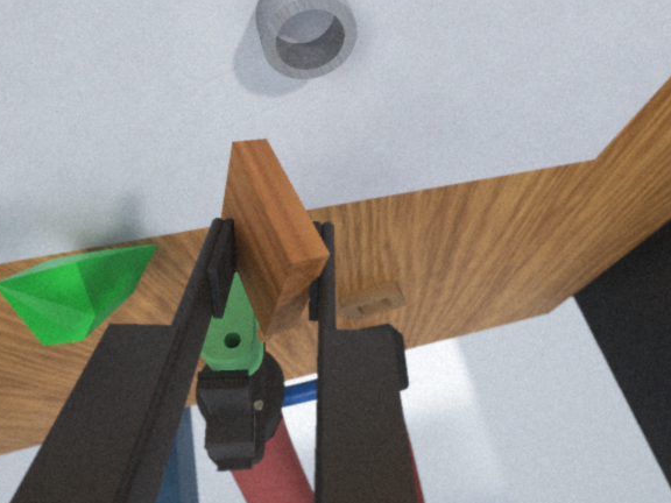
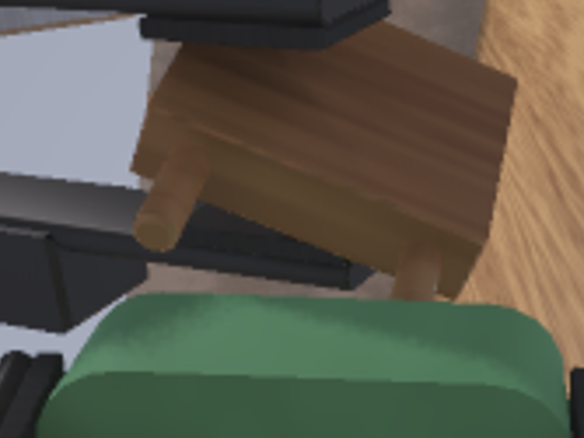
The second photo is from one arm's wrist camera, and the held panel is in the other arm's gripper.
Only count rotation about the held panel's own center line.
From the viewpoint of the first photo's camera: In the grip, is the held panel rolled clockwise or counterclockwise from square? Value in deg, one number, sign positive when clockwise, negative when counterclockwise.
-27
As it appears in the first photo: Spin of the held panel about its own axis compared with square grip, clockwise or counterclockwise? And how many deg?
Counterclockwise, 27°
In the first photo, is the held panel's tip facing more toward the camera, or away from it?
Away
